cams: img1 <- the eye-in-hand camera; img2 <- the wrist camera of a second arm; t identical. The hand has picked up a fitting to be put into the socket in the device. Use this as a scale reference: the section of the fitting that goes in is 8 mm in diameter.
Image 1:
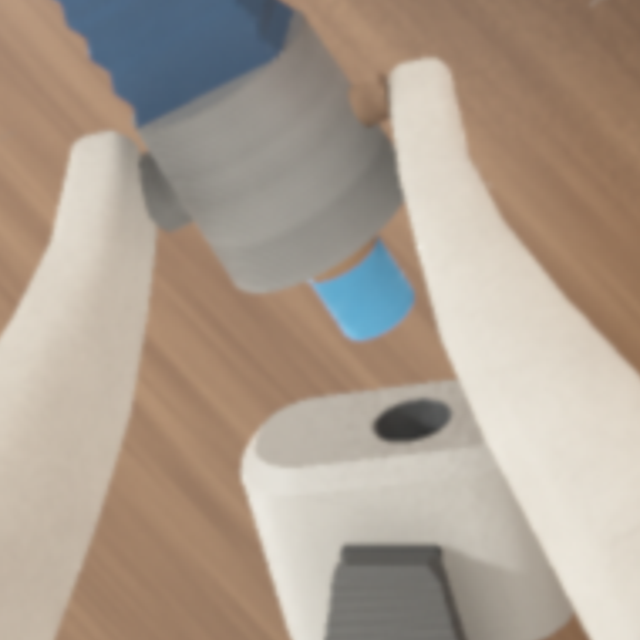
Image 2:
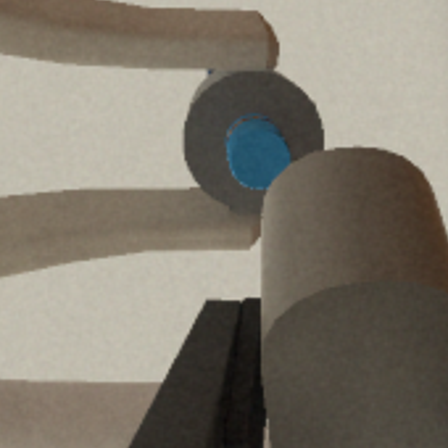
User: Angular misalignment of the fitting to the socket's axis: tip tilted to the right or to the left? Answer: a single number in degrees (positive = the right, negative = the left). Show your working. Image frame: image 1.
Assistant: Tip at x=380, y=313
30 mm back along its center line: x=218, y=70
If it were straight, that would be at x=308, y=28
The difference has a component of 97.1 px to the left
At about 10.88 px/mm, that's 97.1 / 10.88 = 8.9 mm
Its back end leans asin(8.9 / 30) = 17° that way, so its tip points to the right
Answer: +17
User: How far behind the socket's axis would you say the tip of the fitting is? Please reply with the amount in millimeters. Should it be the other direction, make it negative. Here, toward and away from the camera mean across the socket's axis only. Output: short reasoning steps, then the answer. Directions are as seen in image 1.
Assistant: Image 1: tip at x=380, y=313, socket at x=411, y=420
Image 2: tip at x=260, y=159, socket at x=345, y=248
Let g be the gap along the axis, d the offset away from image 1's camera, and s the offset to the right in image 1
s ≈ -0.4 mm
In image 1 it looks 10.8 mm out along the axis: 0.86 g + 0.5 d = 10.8
In image 2 it looks -9.3 mm across the axis (right is positive): 0.95 d + 0.31 s = -9.3
Solving: g = 18.2 mm, d = -9.7 mm
Answer: -9.7
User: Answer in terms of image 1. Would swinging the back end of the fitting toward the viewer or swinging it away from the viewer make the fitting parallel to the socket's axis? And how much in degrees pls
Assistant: away, 3°
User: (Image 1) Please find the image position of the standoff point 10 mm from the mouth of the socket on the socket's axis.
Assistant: x=391, y=340
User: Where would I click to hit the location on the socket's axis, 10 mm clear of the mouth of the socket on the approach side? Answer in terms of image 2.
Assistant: x=339, y=200
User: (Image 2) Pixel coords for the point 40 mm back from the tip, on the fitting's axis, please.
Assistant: x=242, y=109
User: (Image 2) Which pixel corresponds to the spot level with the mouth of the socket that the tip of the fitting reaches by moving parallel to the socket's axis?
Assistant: x=258, y=240
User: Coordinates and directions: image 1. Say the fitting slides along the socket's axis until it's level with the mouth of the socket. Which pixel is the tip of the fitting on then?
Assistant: x=419, y=467
